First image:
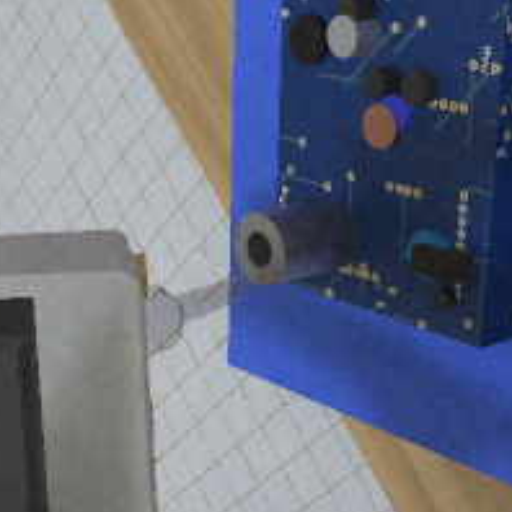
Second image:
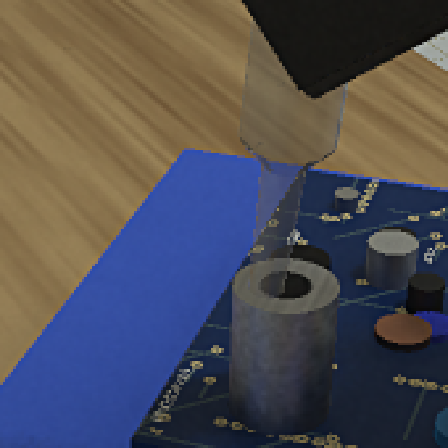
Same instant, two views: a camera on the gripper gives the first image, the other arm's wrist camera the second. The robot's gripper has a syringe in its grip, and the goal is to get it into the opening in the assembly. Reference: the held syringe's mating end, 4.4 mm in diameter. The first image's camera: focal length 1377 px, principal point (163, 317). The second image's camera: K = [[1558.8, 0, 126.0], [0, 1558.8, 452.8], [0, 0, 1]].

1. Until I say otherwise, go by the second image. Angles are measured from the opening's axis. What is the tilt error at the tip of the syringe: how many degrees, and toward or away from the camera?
4° away from the camera
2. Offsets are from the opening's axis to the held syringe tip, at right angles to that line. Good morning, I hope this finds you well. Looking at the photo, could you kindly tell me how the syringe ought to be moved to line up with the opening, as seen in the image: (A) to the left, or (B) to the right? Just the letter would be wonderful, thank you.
B
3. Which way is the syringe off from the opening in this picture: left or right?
left
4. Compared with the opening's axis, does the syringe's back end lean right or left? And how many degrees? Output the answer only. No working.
5° right
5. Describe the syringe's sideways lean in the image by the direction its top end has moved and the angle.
Right, 5°
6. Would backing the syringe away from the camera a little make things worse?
No
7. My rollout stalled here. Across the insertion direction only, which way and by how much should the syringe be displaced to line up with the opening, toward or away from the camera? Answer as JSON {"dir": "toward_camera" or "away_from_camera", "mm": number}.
{"dir": "away_from_camera", "mm": 5.2}
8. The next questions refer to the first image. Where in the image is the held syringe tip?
(242, 286)
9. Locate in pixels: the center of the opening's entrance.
(258, 249)
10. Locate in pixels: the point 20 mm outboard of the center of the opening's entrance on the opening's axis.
(157, 272)
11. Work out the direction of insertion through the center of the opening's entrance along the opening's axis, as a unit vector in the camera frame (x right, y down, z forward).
[0.79, -0.20, 0.59]
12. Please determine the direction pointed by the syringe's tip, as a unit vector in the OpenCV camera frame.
[0.72, -0.27, 0.64]
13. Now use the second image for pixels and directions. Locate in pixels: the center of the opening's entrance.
(285, 285)
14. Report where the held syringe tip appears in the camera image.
(265, 288)
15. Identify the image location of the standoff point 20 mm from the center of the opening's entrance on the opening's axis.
(295, 113)
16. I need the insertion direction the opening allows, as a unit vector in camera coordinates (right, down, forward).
[0.01, 0.80, 0.60]
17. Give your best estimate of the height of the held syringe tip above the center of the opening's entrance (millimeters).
2.6
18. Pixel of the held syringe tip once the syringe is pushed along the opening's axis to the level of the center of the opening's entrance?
(264, 309)
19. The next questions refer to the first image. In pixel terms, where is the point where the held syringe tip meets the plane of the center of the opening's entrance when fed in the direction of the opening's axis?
(255, 283)
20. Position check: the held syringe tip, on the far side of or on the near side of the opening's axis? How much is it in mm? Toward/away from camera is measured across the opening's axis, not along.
2.7 mm to the far side
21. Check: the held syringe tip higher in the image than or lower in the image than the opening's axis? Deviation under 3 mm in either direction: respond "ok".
lower
